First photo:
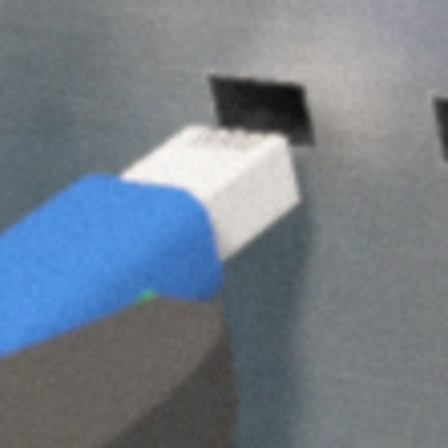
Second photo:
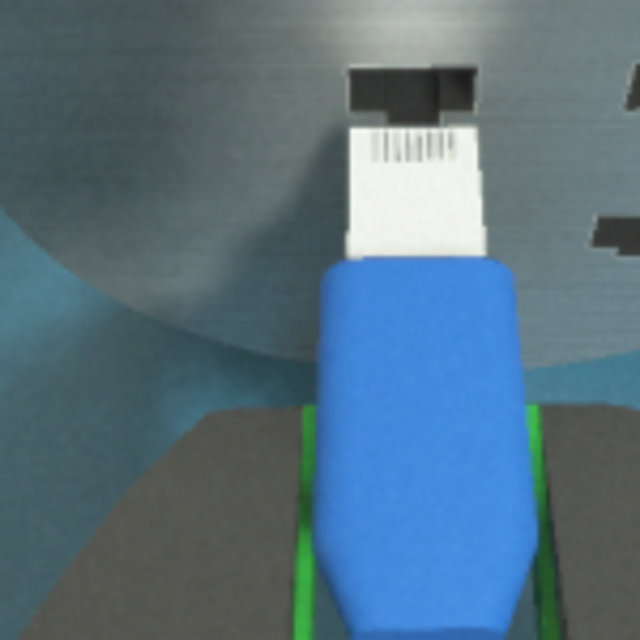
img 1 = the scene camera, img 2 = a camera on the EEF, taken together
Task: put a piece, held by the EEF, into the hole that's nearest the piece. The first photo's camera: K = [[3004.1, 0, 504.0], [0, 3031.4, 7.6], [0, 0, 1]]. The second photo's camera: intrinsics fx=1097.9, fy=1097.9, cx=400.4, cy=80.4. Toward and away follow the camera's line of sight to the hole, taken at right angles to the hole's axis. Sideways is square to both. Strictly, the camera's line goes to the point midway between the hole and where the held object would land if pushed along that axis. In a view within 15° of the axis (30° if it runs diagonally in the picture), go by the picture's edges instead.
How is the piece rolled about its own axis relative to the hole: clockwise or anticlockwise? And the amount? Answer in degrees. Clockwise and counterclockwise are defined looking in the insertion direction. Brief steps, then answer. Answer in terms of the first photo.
Across its tip, its midline runs from (236, 121) to (254, 203)
Matched to the hole, that would run from (236, 121) to (254, 203)
So it's rolled about 0°
Answer: 0°

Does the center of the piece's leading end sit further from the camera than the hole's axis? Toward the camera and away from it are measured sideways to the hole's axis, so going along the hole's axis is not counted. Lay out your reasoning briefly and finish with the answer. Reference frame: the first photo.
The first photo: tip at (245, 162), hole at (262, 110)
The second photo: tip at (412, 146), hole at (412, 90)
Let g be the gap along the axis, d the offset away from the first photo's camera, and s the offset downward in the first photo
s ≈ 3.1 mm
In the first photo it looks 4.2 mm out along the axis: 0.71 g + 0.7 d - 0.01 s = 4.2
In the second photo it looks -0.1 mm across the axis (right is positive): -0.85 d + 0.53 s = -0.1
Solving: g = 3.9 mm, d = 2.1 mm
Answer: yes

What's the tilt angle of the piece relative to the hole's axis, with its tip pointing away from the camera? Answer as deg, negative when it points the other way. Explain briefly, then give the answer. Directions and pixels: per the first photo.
Tip at (245, 162)
30 mm back along its center line: (50, 308)
If it were straight, that would be at (49, 310)
The difference has a component of 1.4 px nearer to the camera
At about 7.22 px/mm, that's 1.4 / 7.22 = 0.2 mm
Its back end leans asin(0.2 / 30) = 0° that way
Answer: 0
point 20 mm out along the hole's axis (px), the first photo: (136, 203)
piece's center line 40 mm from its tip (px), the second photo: (426, 597)
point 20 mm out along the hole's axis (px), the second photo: (417, 278)
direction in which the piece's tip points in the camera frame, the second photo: [-0.02, -0.77, 0.64]
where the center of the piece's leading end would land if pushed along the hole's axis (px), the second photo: (411, 114)
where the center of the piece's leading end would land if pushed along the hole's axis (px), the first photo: (268, 145)

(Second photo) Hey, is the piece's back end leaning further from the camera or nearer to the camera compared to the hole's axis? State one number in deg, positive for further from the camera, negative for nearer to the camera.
0
